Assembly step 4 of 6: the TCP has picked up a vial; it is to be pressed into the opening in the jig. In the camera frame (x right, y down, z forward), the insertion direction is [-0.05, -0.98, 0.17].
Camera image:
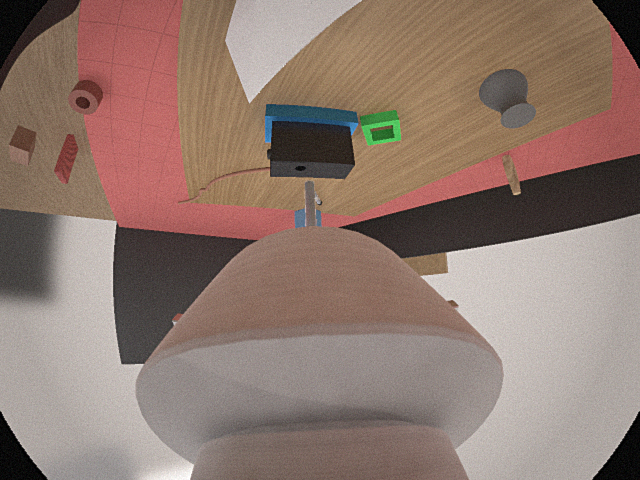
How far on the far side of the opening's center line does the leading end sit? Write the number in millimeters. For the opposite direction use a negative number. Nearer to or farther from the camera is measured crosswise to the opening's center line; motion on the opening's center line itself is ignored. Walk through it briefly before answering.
Leading end at (309, 181), opening at (300, 168)
Gap along the axis ≈ 16.4 mm
Pushed straight in, it lands at (308, 165)
Its miss has a component of 3.1 px to the near side
Scale that way ≈ 0.53 px/mm
Offset = 3.1 / 0.53 = 5.8 mm
Answer: -5.8
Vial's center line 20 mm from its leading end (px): (310, 204)
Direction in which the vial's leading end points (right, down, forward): [-0.05, -0.98, 0.17]
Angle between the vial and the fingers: 65 degrees
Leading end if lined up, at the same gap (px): (300, 184)
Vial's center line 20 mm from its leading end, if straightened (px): (310, 204)
